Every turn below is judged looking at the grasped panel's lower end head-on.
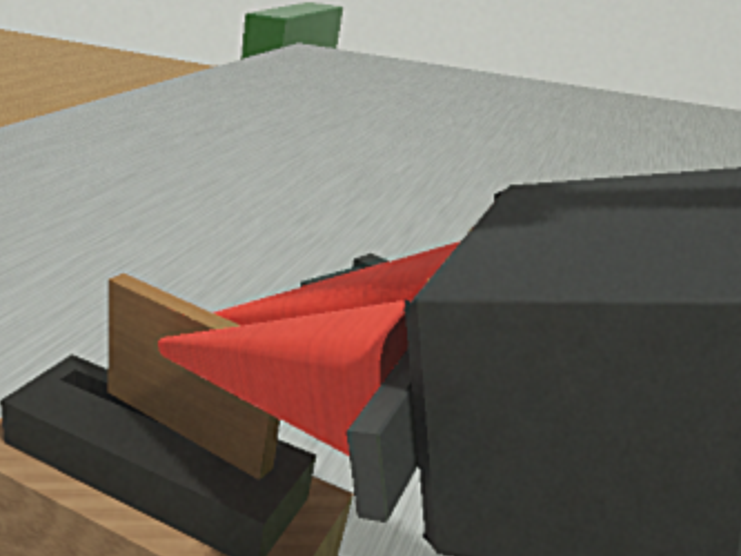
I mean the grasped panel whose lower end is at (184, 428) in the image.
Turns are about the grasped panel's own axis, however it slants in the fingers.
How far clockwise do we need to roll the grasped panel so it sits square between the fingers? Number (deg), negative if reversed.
9
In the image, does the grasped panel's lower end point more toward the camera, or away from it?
away
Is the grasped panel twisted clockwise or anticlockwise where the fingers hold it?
anticlockwise
